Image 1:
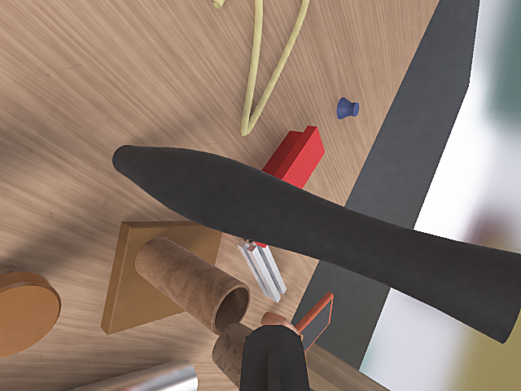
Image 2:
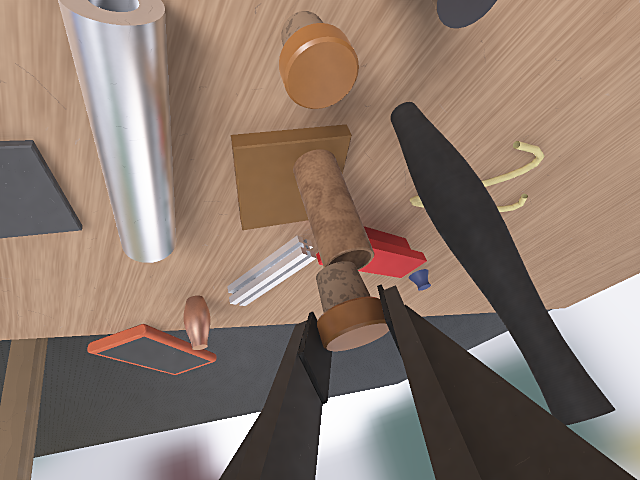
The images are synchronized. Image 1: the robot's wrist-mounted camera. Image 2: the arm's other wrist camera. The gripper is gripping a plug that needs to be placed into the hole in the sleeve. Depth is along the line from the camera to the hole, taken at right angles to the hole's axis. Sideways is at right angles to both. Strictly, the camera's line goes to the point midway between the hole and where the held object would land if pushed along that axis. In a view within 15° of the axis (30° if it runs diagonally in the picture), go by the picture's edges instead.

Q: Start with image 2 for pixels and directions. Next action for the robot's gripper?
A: Shift the plug 6.7 mm right and 8.4 mm farther from the camera. Then push it straight in.
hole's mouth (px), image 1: [232, 309]
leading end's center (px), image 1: [228, 342]
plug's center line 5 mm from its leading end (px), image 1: [237, 350]
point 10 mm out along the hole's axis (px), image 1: [250, 321]
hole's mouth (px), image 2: [349, 262]
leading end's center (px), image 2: [335, 272]
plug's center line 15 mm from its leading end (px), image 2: [347, 306]
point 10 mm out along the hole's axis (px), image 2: [357, 283]
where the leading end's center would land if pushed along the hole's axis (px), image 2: [331, 259]
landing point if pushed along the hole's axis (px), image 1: [217, 334]

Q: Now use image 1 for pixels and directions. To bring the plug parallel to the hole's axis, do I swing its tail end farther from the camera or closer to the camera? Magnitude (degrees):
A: 1° farther

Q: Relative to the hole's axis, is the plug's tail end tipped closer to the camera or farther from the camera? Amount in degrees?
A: 1° closer
